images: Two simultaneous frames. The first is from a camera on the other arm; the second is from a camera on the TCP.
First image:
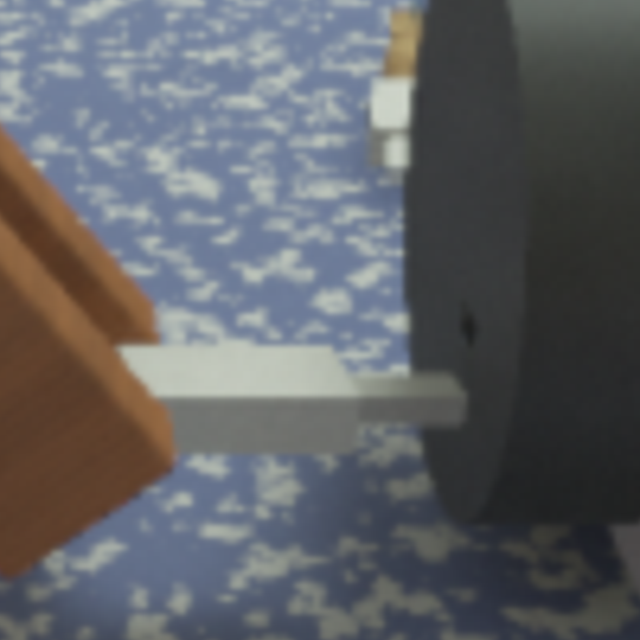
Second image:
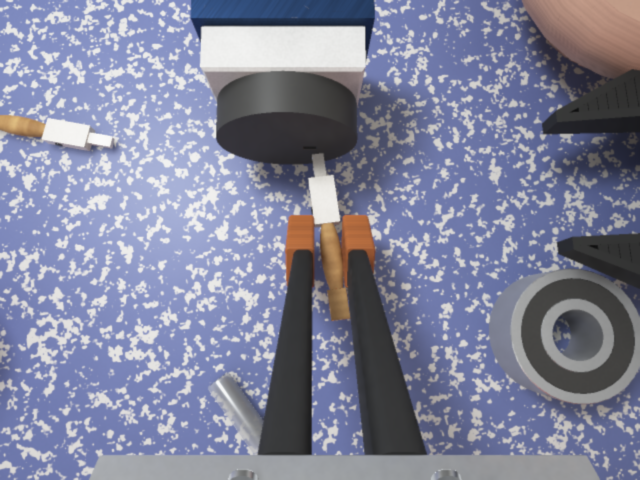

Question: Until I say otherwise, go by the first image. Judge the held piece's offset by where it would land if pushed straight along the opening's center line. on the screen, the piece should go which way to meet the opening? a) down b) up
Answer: b
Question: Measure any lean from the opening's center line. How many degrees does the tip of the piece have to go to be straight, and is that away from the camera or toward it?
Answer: 8°, toward the camera
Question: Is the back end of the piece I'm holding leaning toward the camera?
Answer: Yes.
